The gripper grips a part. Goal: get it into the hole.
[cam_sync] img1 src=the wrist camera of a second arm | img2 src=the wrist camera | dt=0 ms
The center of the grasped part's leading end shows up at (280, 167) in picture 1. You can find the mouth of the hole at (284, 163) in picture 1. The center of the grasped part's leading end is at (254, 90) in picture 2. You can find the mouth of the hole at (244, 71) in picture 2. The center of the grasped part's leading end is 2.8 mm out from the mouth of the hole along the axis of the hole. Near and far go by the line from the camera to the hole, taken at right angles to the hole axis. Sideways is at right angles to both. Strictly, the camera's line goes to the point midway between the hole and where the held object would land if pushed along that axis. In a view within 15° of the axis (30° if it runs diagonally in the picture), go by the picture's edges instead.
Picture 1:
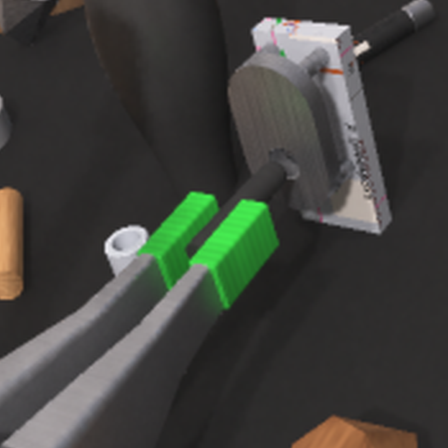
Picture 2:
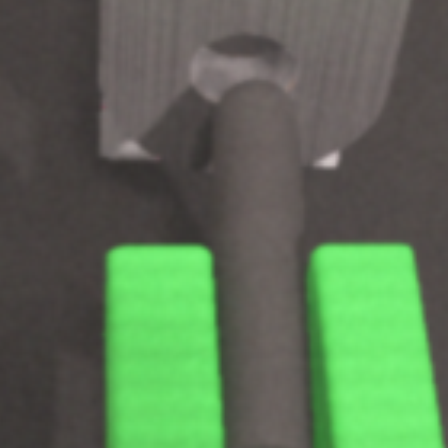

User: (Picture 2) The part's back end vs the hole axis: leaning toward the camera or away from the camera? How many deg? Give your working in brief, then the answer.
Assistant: If it were straight, the part would be seen about 49° from end-on
It's seen about 49° from end-on
Its back end leans 49 - 49 = 0°
So: 0°
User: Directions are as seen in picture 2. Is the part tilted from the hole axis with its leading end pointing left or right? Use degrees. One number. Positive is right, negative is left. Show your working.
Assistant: Leading end at (254, 90)
30 mm back along its center line: (262, 376)
If it were straight, that would be at (262, 376)
The difference has a component of 0.0 px right
At about 12.64 px/mm, that's 0.0 / 12.64 = 0.0 mm
Its back end leans asin(0.0 / 30) = 0° that way
So: 0
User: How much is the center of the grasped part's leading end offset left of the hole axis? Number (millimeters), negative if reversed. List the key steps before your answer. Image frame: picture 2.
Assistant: Leading end at (254, 90), hole at (244, 71)
Gap along the axis ≈ 2.8 mm
Pushed straight in, it lands at (253, 66)
Its miss has a component of 9.3 px right
Scale that way ≈ 10.77 px/mm
Offset = 9.3 / 10.77 = 0.9 mm
So: -0.9
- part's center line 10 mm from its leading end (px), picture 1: (259, 189)
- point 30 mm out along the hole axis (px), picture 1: (220, 231)
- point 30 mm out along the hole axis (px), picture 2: (250, 350)
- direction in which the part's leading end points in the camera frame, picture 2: [0.05, -0.73, 0.68]
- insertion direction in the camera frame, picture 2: [0.05, -0.73, 0.68]
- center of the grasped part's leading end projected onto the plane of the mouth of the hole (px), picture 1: (285, 161)
